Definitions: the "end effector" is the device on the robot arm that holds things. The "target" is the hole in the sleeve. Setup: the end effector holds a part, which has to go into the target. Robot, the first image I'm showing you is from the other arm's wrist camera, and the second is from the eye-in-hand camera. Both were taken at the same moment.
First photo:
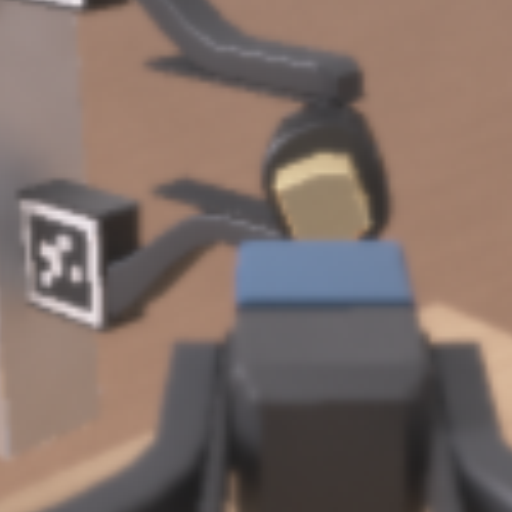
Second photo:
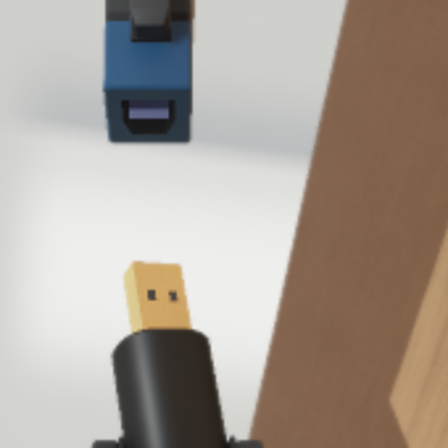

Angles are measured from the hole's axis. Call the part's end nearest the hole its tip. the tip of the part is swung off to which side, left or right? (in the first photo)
left
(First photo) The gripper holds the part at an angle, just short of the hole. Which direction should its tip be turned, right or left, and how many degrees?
Right, 2 degrees
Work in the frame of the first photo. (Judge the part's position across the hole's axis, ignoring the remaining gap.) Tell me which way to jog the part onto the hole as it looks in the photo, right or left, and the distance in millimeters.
Left, 1 millimeter
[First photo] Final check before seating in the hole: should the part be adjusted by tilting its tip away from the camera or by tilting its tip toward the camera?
It should be adjusted by tilting its tip 9° away from the camera.
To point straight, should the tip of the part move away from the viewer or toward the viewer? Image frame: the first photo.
away
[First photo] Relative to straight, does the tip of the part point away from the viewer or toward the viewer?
toward
